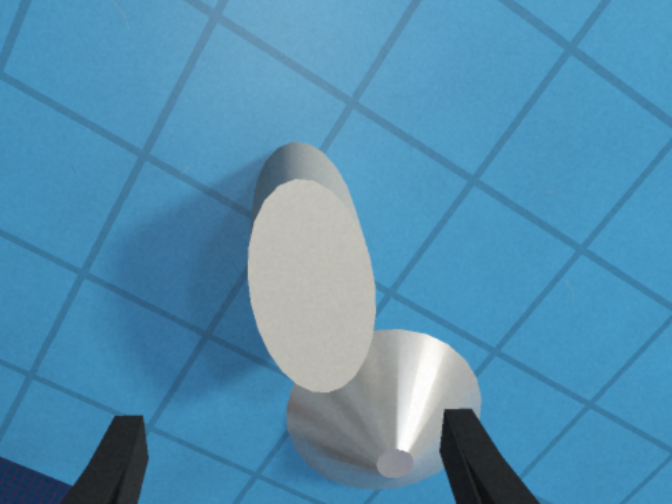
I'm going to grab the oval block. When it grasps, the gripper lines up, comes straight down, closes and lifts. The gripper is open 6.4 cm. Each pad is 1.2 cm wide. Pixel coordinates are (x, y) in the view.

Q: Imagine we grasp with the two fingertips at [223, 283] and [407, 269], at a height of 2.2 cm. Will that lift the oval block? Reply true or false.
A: true
